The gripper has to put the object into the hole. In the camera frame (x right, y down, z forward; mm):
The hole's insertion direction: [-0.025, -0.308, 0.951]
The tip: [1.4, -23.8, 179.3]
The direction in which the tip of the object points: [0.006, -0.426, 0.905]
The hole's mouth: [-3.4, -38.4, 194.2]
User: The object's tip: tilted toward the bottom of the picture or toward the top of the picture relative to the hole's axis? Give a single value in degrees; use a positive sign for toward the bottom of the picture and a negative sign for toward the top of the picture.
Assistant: -7
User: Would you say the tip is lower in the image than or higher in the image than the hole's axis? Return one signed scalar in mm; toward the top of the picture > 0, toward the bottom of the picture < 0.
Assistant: -9.3
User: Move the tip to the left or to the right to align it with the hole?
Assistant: Left
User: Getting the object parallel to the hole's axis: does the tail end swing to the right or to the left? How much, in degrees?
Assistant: Right, 2 deg
